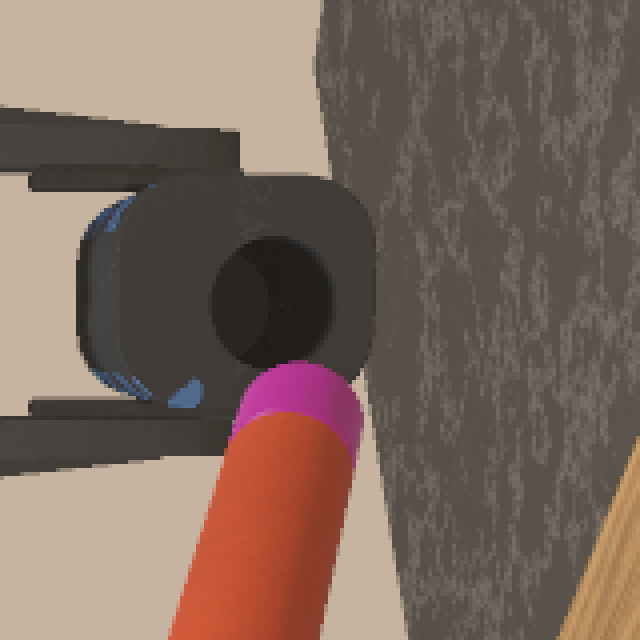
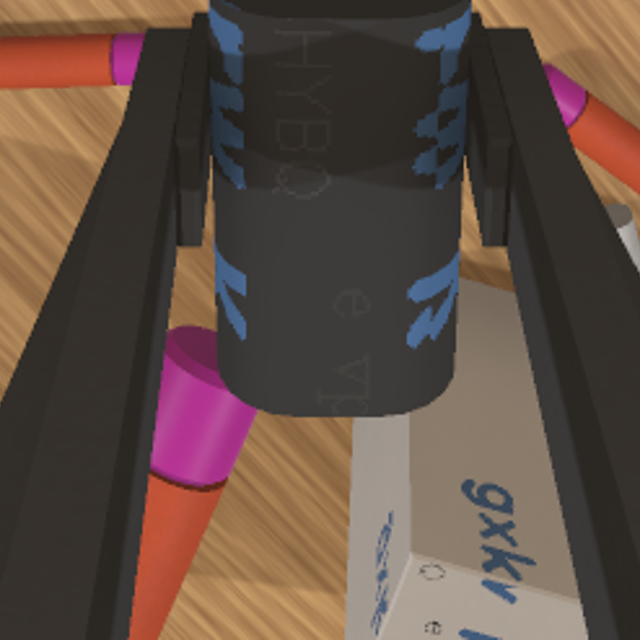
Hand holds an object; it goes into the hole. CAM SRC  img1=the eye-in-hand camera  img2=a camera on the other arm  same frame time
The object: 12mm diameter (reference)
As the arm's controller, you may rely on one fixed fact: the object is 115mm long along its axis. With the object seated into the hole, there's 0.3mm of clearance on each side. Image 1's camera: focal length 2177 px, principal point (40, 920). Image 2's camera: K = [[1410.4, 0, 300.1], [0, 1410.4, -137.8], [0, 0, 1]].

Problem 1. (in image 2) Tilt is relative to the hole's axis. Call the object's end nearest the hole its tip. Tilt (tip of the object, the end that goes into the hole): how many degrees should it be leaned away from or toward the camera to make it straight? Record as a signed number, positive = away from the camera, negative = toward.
-17°
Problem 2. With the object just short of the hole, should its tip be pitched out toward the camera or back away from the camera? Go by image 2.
Out toward the camera
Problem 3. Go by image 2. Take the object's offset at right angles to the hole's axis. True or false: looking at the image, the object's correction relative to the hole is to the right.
True
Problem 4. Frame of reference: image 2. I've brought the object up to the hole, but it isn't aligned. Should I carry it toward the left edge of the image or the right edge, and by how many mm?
The right edge, 10.4 mm
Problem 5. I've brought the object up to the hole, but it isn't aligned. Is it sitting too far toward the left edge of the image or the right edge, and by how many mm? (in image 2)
The left edge, 10.4 mm
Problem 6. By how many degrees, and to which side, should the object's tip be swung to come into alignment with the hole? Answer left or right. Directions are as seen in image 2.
24 degrees, left
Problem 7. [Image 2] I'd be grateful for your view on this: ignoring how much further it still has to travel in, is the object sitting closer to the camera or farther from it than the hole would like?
farther
